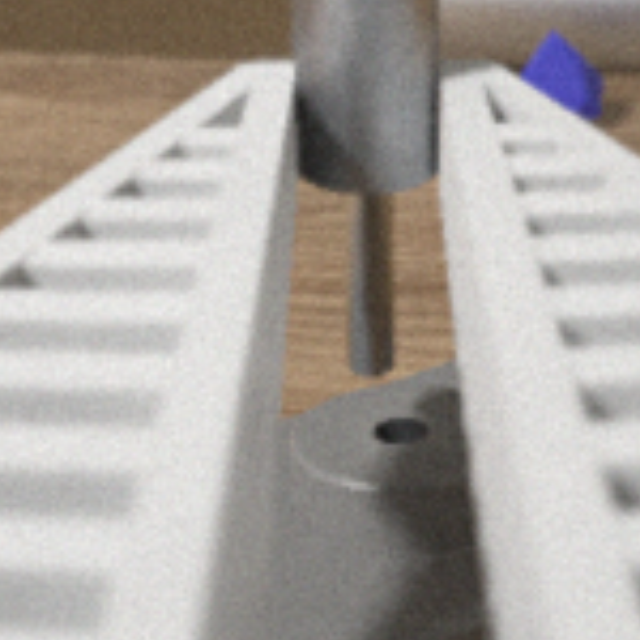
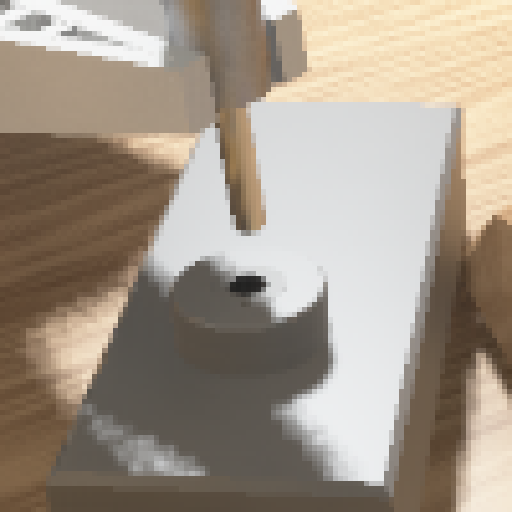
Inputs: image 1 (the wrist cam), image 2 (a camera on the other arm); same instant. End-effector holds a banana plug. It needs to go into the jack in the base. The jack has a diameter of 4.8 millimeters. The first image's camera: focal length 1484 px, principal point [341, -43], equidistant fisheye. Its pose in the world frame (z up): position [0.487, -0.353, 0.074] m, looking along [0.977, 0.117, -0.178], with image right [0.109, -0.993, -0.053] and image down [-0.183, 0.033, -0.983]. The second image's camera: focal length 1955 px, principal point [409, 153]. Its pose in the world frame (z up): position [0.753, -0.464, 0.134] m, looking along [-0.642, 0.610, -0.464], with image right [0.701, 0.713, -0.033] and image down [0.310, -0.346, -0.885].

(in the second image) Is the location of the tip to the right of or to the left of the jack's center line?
right
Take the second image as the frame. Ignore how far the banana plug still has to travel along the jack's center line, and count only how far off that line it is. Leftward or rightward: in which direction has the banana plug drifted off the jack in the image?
Rightward
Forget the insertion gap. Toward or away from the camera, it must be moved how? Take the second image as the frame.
Toward the camera
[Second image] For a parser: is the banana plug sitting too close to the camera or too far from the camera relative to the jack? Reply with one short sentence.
It is too far from the camera.
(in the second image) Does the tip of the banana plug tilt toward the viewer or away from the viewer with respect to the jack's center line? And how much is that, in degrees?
toward, 2°
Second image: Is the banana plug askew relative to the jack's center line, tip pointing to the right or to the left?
right
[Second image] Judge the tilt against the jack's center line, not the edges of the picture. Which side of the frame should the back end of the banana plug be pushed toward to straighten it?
Right
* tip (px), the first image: [370, 369]
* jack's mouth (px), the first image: [400, 431]
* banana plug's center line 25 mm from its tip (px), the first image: [366, 80]
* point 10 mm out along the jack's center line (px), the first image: [395, 323]
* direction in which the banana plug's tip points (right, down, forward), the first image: [0.02, 0.97, 0.25]
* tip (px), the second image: [251, 228]
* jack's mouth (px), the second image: [248, 285]
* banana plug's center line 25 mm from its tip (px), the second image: [217, 33]
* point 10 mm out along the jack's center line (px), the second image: [242, 211]
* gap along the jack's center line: 6.4 mm
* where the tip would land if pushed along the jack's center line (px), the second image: [255, 275]
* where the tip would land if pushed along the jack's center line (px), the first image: [374, 437]
